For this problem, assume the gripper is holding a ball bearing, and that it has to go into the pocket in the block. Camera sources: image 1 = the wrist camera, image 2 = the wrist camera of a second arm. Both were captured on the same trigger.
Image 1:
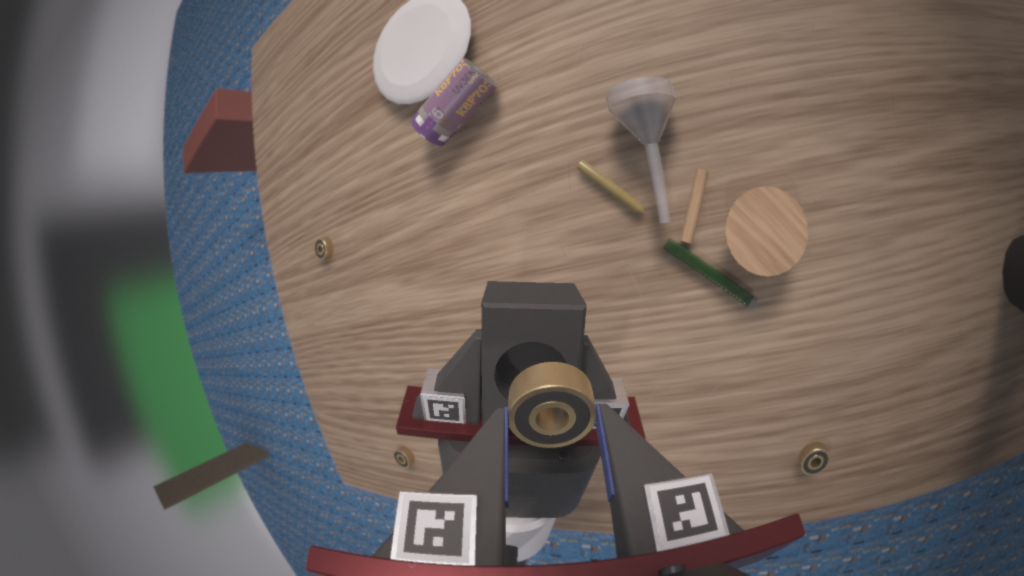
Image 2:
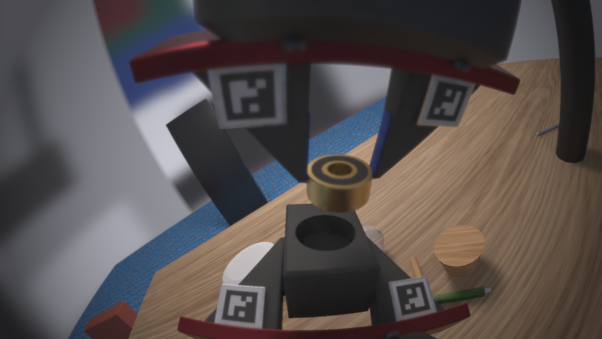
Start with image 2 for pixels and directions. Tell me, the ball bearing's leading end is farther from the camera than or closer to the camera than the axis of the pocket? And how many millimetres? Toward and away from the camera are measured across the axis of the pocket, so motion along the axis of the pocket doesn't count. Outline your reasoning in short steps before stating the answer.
Image 2: leading end at [338, 191], pocket at [325, 231]
Image 1: leading end at [550, 395], pocket at [531, 375]
Let g be the gap along the axis, d the offset away from image 2's camera, and s the offset to the right in image 2
s ≈ 4.2 mm
In image 2 it looks 14.6 mm out along the axis: 0.8 g + 0.6 d - 0.02 s = 14.6
In image 1 it looks 5.9 mm out along the axis: 0.48 g - 0.84 d + 0.24 s = 5.9
Solving: g = 15.9 mm, d = 3.3 mm
Final answer: 3.3 mm farther

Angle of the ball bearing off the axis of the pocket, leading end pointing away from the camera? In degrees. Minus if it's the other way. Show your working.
If it were straight, the ball bearing would be seen about 64° from end-on
It's seen about 54° from end-on
Its rear end leans 64 - 54 = 10° closer to the camera, so its leading end points farther from the camera
Final answer: +10

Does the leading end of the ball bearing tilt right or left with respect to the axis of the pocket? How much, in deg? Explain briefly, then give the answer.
Leading end at [338, 191]
10 mm back along its center line: [339, 168]
If it were straight, that would be at [339, 166]
The difference has a component of 0.5 px right
At about 2.84 px/mm, that's 0.5 / 2.84 = 0.2 mm
Its rear end leans asin(0.2 / 10) = 1° that way, so its leading end points left
Final answer: 1 degree left

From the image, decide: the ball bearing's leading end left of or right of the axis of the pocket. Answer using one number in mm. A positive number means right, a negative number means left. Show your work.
Leading end at [338, 191], pocket at [325, 231]
Gap along the axis ≈ 15.9 mm
Pushed straight in, it lands at [336, 226]
Its miss has a component of 10.5 px right
Scale that way ≈ 2.5 px/mm
Offset = 10.5 / 2.5 = 4.2 mm
Final answer: +4.2

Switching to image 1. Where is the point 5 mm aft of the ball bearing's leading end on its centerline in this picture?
[551, 407]

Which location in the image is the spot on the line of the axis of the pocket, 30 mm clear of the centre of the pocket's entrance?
[535, 431]

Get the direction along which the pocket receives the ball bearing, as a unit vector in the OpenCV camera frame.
[0.00, -0.27, 0.96]

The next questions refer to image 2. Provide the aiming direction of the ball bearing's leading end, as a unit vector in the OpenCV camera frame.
[0.03, 0.86, 0.51]

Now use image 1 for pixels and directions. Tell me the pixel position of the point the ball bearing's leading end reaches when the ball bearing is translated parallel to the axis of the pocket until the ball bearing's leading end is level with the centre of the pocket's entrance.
[546, 369]

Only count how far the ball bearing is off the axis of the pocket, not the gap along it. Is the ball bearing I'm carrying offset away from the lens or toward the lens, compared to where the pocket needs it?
It's offset toward the lens.

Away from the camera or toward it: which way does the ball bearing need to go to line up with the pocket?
away

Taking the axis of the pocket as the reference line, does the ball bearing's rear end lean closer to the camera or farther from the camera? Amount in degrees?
10 degrees farther
